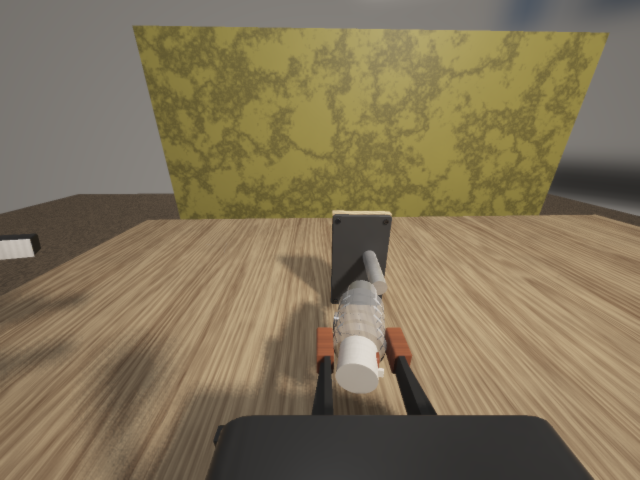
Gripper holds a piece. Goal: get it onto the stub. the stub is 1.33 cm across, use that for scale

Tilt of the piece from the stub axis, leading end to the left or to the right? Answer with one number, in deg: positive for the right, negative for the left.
+8

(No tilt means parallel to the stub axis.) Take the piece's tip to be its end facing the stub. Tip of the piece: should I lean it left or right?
Left.

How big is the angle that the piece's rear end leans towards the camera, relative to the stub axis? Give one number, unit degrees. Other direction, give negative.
+3

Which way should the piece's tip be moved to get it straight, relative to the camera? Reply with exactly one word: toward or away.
toward

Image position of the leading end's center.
[361, 292]

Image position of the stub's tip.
[378, 288]

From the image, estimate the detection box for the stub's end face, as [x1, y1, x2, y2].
[370, 281, 387, 294]

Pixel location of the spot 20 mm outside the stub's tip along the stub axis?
[384, 304]

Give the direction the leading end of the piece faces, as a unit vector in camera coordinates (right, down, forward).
[0.19, -0.38, 0.90]

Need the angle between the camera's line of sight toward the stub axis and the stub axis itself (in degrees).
37 degrees

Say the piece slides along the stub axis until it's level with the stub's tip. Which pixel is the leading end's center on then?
[361, 290]

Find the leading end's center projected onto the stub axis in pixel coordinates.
[379, 289]
